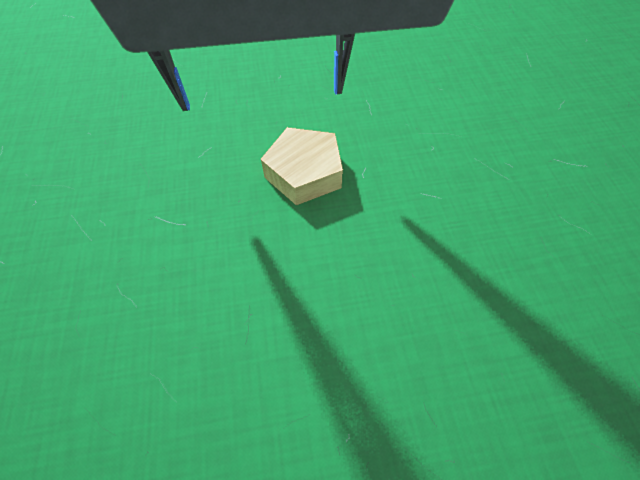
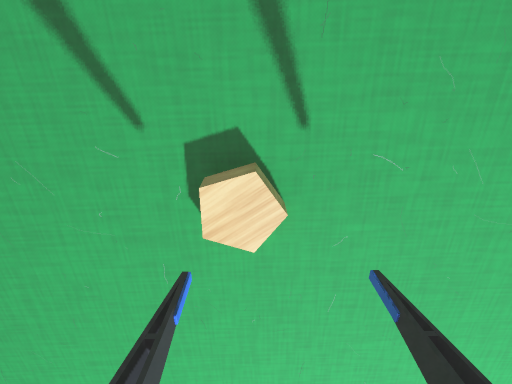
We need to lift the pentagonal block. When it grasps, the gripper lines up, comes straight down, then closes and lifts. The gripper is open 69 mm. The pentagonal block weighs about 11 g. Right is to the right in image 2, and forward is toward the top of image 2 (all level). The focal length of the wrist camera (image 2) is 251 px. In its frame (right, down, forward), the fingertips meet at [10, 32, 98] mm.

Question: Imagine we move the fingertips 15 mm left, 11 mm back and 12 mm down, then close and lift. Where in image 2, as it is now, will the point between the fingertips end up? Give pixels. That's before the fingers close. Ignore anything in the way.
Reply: [243, 275]

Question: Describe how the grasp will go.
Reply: The fingers miss it, and close on air.

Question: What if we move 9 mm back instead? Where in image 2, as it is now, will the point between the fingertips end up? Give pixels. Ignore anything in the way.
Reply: [279, 291]

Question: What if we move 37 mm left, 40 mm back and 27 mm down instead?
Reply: [205, 298]

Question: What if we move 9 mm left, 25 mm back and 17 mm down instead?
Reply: [256, 291]

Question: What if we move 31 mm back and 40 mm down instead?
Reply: [271, 268]

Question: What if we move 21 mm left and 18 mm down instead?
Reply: [231, 248]

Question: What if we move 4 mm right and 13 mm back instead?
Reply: [288, 300]
